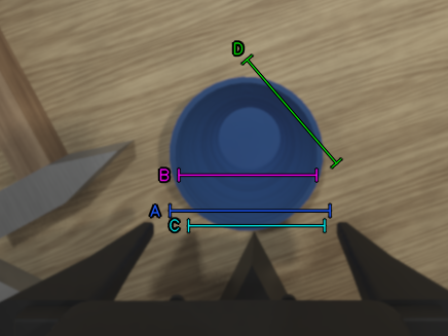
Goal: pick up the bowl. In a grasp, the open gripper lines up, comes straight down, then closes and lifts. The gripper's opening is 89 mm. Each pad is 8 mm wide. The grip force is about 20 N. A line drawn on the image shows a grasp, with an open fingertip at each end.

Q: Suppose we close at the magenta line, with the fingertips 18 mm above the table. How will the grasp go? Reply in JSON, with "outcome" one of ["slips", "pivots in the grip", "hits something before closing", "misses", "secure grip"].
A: {"outcome": "secure grip"}
